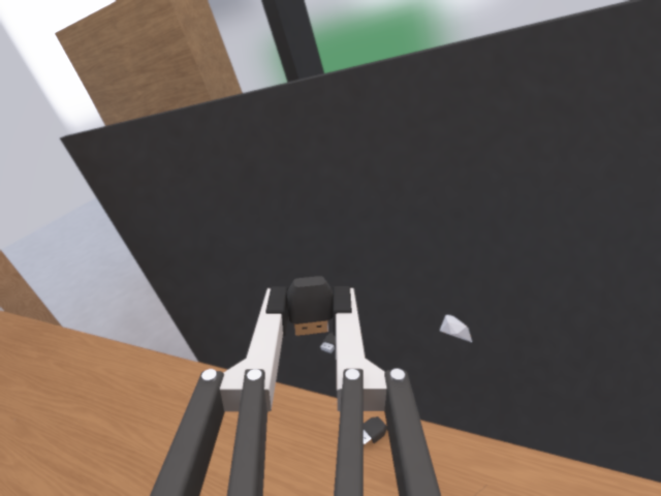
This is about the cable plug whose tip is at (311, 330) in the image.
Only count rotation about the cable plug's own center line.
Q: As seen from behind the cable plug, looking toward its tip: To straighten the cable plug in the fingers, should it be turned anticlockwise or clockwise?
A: Clockwise

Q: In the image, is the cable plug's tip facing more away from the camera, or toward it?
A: Away

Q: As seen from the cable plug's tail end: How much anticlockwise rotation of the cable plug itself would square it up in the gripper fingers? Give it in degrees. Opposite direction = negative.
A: -10
